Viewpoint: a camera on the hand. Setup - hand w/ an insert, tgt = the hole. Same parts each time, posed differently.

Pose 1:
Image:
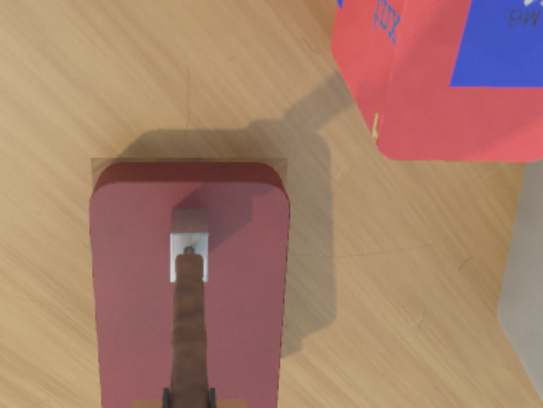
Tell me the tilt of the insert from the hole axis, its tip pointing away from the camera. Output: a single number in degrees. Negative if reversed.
0
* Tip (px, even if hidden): (189, 259)
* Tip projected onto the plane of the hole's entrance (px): (189, 258)
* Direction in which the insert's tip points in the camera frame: [0.00, -0.41, 0.91]

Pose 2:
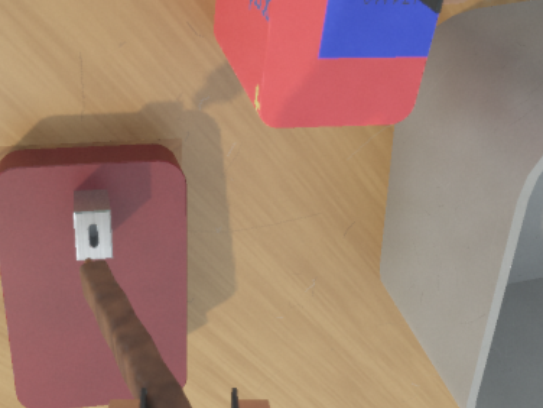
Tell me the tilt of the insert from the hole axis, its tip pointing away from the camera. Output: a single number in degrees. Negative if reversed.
0
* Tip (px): (88, 267)
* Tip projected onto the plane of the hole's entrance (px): (87, 246)
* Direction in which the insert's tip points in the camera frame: [-0.35, -0.37, 0.86]

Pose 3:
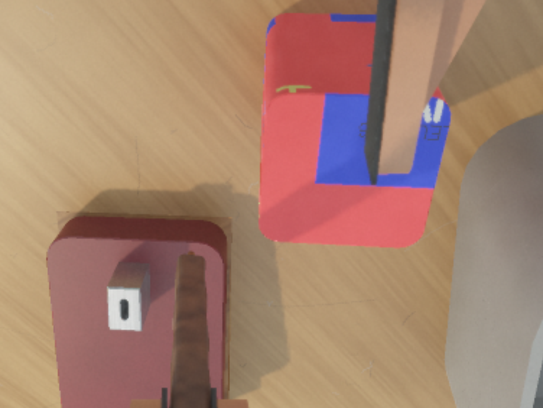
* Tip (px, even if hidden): (190, 260)
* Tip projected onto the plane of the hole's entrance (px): (194, 241)
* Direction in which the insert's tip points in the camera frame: [0.00, -0.40, 0.92]

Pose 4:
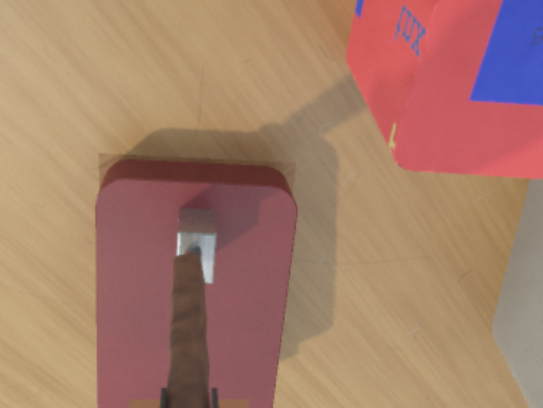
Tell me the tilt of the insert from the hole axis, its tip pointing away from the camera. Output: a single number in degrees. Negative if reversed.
0
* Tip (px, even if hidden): (189, 259)
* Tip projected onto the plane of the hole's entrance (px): (189, 258)
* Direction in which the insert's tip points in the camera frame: [0.00, -0.41, 0.91]

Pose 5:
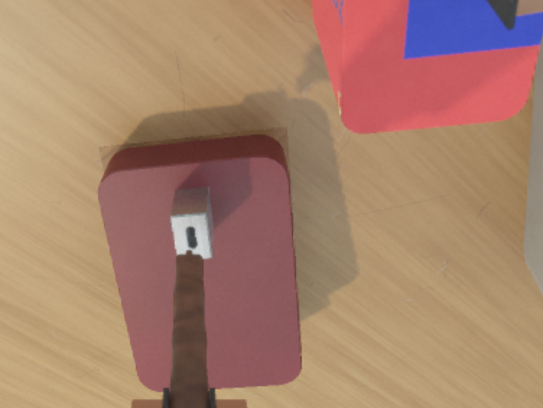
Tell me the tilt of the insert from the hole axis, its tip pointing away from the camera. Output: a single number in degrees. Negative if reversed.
5
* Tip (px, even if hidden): (189, 259)
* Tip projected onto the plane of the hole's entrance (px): (191, 238)
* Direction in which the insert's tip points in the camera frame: [0.00, -0.41, 0.91]

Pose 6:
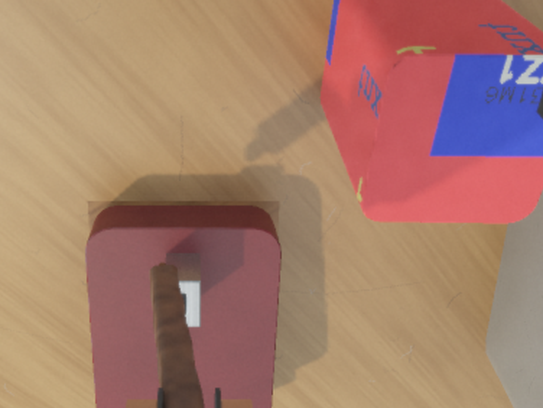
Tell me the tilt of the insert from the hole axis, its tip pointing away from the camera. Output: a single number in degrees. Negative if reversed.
4
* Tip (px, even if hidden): (162, 271)
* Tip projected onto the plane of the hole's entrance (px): (162, 271)
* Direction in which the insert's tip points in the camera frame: [-0.10, -0.35, 0.93]

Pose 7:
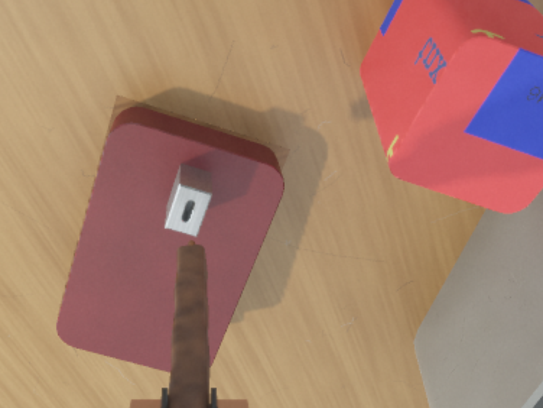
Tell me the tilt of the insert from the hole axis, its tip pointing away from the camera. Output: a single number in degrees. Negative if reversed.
0
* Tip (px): (192, 249)
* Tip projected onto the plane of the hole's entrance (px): (193, 215)
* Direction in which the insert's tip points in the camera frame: [0.01, -0.45, 0.89]

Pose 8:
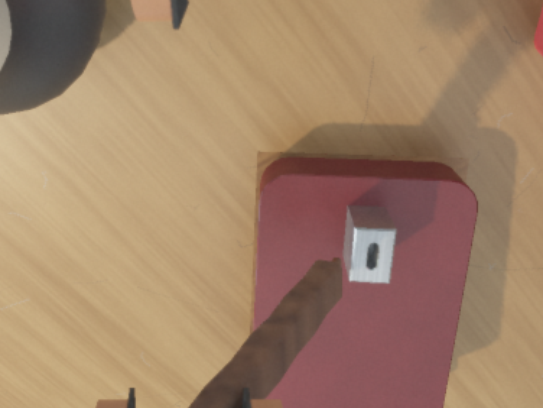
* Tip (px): (338, 267)
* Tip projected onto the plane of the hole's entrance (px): (338, 266)
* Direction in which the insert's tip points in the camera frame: [0.51, -0.38, 0.77]
